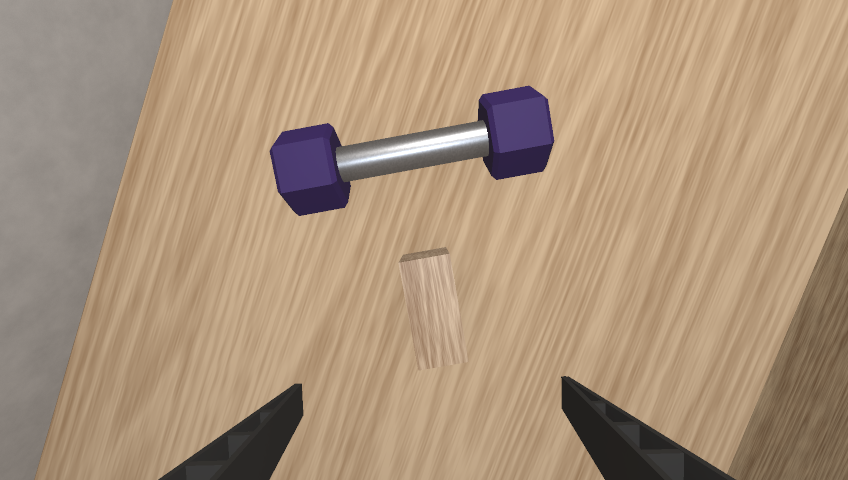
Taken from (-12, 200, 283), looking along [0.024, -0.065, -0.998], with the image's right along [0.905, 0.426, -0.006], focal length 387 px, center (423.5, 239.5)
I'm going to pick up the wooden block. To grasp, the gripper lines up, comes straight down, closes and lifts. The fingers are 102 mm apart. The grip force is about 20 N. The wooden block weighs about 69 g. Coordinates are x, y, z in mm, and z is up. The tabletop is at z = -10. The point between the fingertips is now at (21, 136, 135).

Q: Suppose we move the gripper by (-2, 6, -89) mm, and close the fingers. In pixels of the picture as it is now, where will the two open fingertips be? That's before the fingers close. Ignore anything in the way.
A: (349, 321) and (513, 316)

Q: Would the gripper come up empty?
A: Yes

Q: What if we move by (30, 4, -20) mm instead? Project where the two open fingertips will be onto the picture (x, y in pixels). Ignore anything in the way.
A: (382, 397) and (610, 391)

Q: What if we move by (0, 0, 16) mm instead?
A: (288, 421) and (577, 413)

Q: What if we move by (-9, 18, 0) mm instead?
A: (299, 349) and (560, 342)

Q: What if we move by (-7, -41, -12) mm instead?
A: (257, 461) and (493, 455)
